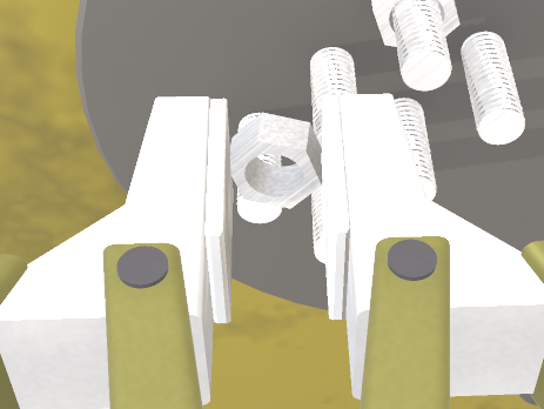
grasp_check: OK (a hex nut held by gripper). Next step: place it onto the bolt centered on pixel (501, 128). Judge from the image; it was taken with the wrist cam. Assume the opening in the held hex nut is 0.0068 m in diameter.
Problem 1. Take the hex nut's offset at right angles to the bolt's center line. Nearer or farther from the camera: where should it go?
farther
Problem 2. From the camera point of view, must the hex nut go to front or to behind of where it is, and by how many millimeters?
To behind, 5.1 mm
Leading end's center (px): [279, 145]
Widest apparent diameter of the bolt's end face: 48 px
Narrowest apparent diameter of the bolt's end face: 34 px
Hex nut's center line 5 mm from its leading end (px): [274, 175]
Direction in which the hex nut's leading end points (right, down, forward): [0.06, -0.72, 0.69]
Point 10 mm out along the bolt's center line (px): [515, 187]
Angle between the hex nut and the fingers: 7.5°
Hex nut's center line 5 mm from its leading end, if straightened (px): [280, 175]
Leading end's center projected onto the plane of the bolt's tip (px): [278, 127]
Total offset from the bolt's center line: 27.0 mm
